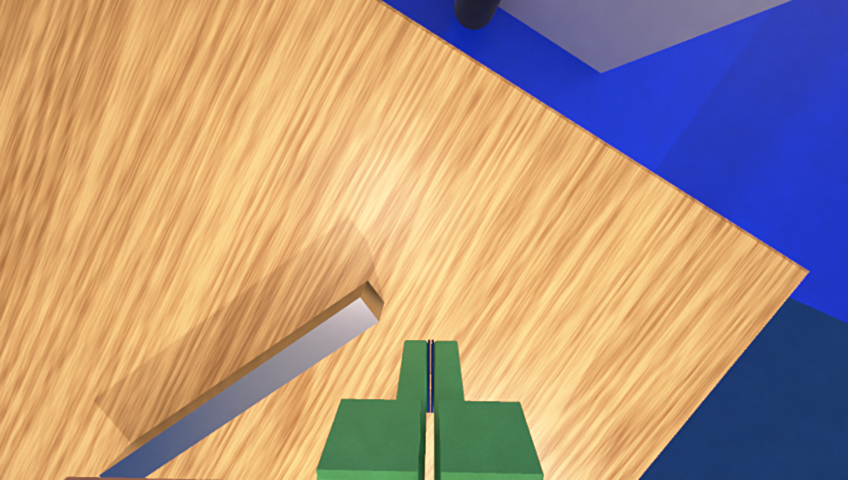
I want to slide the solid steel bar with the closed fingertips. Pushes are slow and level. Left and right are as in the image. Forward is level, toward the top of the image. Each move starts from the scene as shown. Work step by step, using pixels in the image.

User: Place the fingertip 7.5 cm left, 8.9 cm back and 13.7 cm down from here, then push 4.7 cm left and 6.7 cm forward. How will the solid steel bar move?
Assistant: Center of mass: (242, 388)
Path: (314, 385) to (232, 285)
Looking along the push, its line passes 3.7 cm right of the center of mass.
Pushing on the right turns it counterclockwise.
Answer: It slides, and turns counterclockwise by about 40° (seen from above).

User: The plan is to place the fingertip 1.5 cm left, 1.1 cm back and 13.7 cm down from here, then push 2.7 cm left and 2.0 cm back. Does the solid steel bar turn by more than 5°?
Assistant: Center of mass: (242, 388)
Path: (406, 269) to (363, 300)
The line of the push goes through the center of mass.
That leaves almost no lever to turn it.
Answer: No.

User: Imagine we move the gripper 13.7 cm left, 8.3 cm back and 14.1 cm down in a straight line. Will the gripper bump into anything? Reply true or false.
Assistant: Path of the gripper's tip: (430, 361) to (222, 371)
Height above the table: 14.8 cm to 0.6 cm
After 17.6 cm, a finger hits the solid steel bar at (241, 377).
Answer: true

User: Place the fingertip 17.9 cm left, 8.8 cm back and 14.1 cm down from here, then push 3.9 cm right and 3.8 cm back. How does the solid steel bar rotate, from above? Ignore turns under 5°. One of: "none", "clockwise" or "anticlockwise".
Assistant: Center of mass: (242, 388)
Path: (158, 378) to (223, 429)
Looking along the push, its line passes 3.9 cm right of the center of mass.
Pushing on the right turns it counterclockwise.
Answer: anticlockwise

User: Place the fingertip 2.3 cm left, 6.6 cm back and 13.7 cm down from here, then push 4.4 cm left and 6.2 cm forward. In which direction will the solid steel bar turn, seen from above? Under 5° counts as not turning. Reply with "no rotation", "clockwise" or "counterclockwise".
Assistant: Center of mass: (242, 388)
Path: (394, 353) to (321, 258)
Looking along the push, its line passes 9.3 cm right of the center of mass.
Pushing on the right turns it counterclockwise.
Answer: counterclockwise

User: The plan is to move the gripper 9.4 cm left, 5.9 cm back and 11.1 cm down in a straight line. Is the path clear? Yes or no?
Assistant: Path of the gripper's tip: (430, 361) to (268, 361)
Height above the table: 14.8 cm to 3.7 cm
Nothing is in the way.
Answer: Yes
